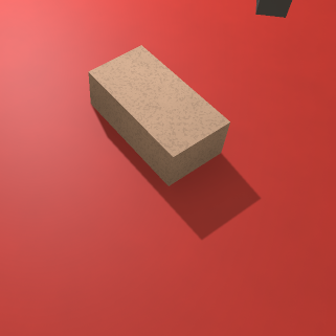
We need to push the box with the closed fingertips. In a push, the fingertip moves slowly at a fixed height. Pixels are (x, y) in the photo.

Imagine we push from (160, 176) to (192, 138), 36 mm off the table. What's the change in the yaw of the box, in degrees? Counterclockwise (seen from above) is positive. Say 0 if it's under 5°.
22
